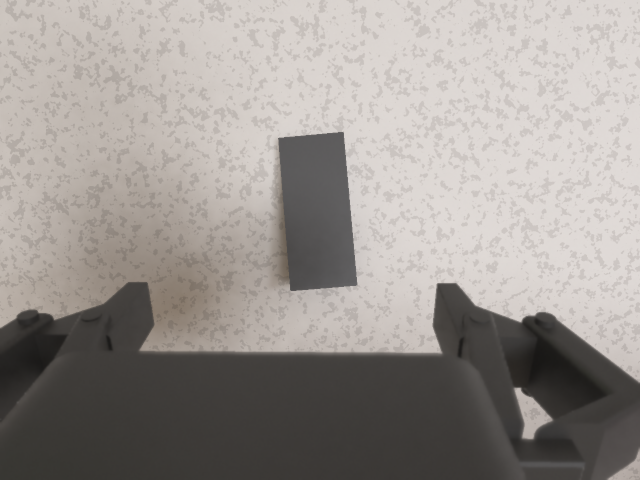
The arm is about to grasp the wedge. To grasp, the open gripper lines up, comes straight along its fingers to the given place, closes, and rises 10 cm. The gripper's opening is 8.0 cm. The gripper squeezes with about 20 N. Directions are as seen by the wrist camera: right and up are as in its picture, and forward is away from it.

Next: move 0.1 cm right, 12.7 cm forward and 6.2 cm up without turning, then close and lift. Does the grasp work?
No
